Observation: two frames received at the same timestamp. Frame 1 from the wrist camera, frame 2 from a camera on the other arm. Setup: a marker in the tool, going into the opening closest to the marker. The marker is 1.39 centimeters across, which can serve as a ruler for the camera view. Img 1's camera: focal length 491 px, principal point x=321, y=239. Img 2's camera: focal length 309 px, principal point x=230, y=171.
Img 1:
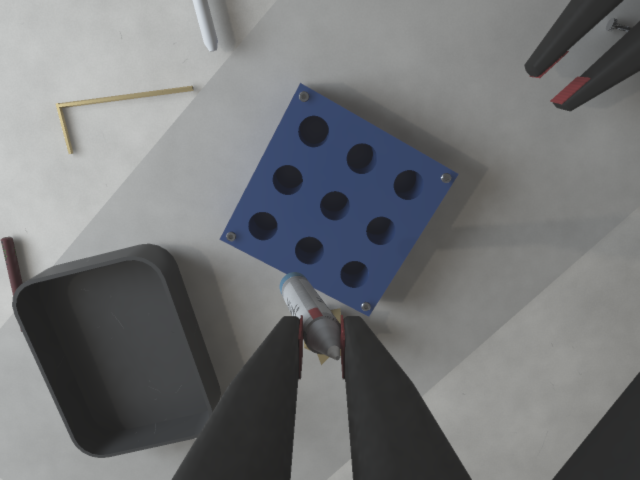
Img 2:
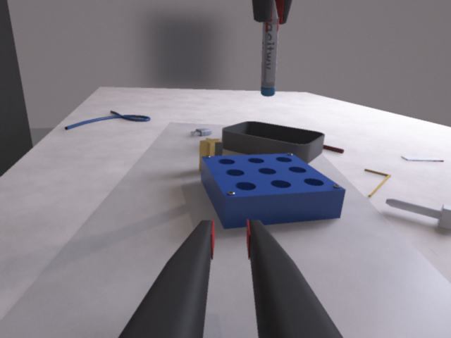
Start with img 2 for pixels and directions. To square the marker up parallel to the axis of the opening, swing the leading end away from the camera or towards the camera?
towards
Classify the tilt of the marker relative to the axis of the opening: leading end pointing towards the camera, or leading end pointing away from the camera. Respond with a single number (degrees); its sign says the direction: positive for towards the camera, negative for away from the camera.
-13
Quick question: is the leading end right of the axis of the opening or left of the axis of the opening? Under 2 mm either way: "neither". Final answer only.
right
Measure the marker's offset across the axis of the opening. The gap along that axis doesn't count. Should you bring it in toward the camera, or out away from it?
In toward the camera
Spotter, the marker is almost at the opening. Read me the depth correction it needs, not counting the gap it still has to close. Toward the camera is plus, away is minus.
+2.5 mm
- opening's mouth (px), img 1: x=309, y=250
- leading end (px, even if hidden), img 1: x=293, y=285
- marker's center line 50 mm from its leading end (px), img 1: x=314, y=319
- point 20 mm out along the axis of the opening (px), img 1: x=308, y=260
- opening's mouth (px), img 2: x=255, y=160
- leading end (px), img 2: x=267, y=94
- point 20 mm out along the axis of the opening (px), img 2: x=257, y=142
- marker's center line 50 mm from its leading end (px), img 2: x=270, y=39
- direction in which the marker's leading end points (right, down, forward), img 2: [0.02, 0.84, 0.55]
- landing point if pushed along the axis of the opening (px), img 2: x=261, y=160
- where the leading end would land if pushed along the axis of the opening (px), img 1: x=299, y=245
